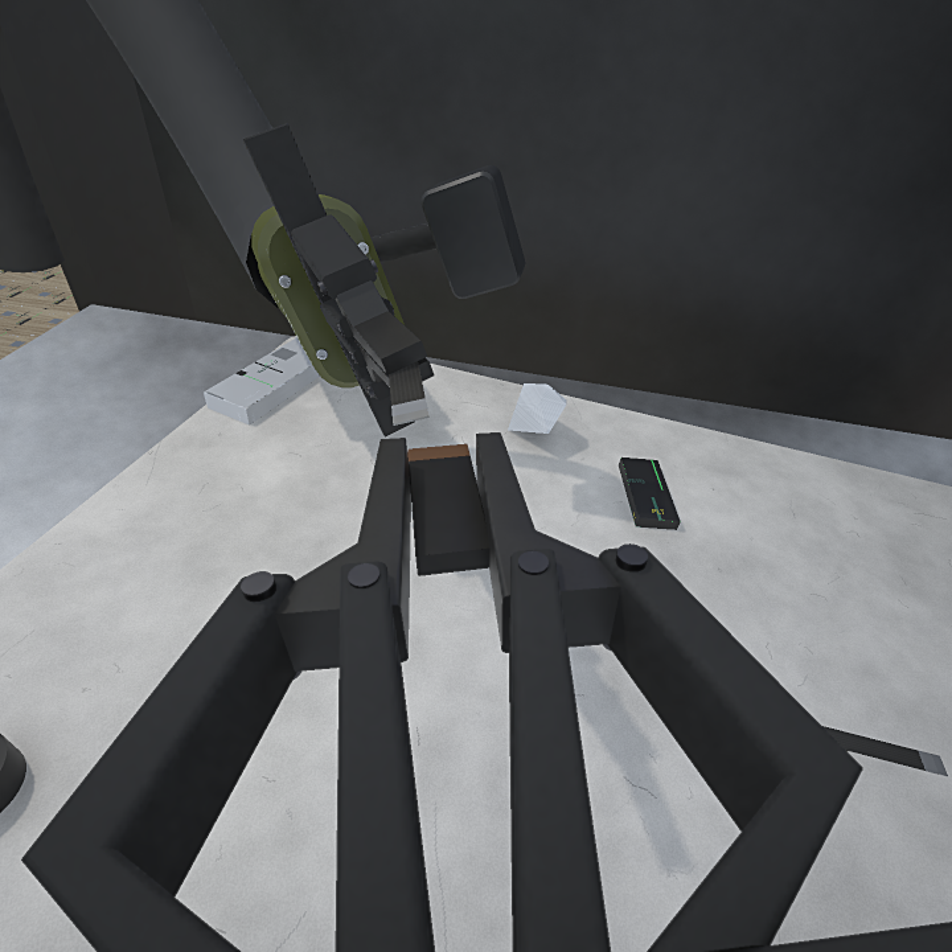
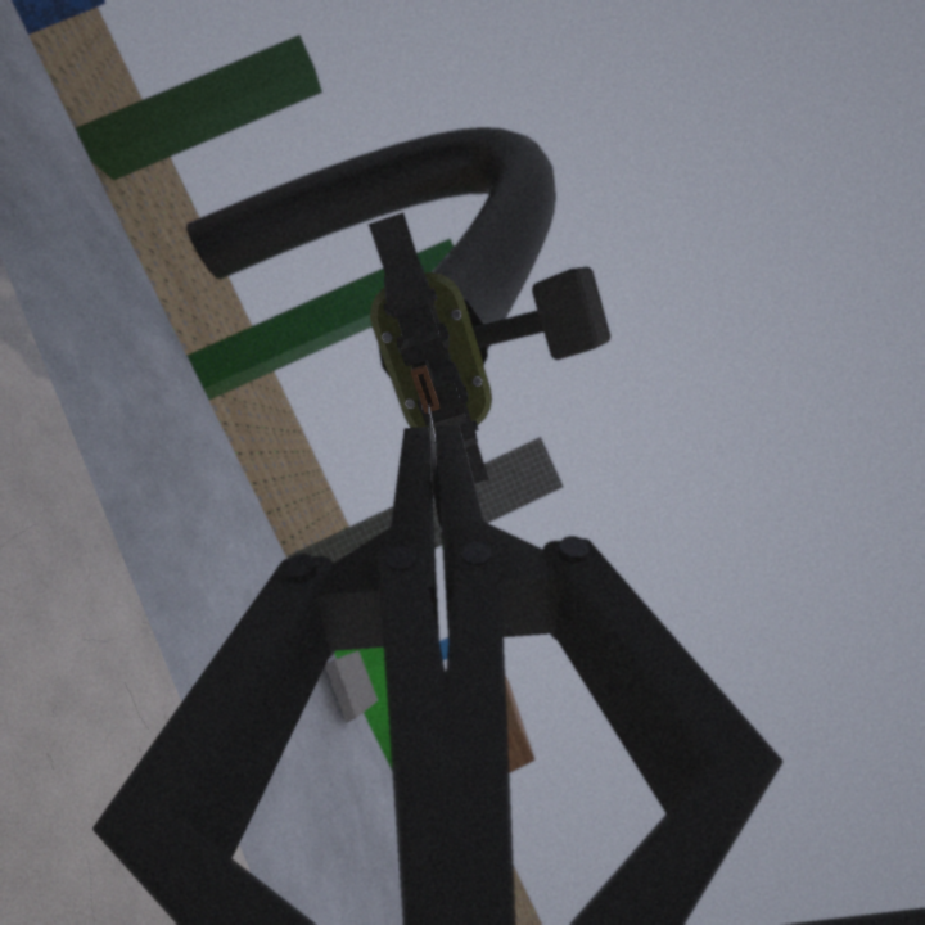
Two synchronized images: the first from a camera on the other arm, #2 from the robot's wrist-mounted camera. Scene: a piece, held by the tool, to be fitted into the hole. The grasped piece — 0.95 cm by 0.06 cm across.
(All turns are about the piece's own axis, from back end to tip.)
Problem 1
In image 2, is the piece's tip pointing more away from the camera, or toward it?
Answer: away

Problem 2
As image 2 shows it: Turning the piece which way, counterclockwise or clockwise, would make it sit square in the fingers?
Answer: clockwise

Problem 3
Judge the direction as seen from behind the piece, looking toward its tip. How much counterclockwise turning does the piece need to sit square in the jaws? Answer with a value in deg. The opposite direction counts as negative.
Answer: -7.2

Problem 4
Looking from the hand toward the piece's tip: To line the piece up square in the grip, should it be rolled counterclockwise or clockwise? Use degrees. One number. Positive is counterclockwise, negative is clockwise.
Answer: -7.2

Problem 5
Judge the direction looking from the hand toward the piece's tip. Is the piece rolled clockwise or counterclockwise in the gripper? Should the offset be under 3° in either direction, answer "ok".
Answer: counterclockwise
